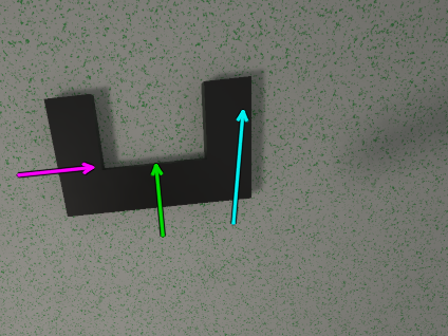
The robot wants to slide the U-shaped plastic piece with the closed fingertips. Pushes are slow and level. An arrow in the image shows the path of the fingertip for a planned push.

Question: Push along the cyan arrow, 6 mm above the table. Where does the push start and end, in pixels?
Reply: From [233, 223] to [243, 111]

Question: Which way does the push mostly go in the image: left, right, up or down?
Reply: up

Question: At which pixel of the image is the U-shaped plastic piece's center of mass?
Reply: [154, 161]

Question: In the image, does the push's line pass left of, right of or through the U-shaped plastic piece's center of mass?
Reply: Right of it

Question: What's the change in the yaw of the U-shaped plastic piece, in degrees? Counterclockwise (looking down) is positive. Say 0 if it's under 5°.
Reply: 36
